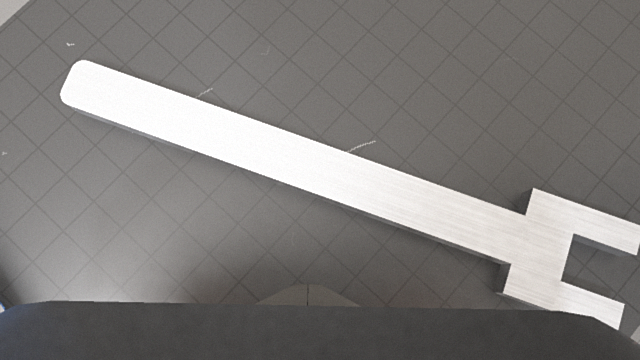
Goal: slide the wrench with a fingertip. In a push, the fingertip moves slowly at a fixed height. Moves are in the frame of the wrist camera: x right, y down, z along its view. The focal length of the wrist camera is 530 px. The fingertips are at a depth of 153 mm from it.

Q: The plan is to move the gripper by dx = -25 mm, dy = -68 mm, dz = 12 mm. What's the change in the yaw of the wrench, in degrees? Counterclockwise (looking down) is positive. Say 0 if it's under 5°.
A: -18

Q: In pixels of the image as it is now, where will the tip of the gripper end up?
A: (228, 64)

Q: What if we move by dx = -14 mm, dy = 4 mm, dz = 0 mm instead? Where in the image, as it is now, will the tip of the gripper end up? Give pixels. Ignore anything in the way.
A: (259, 307)
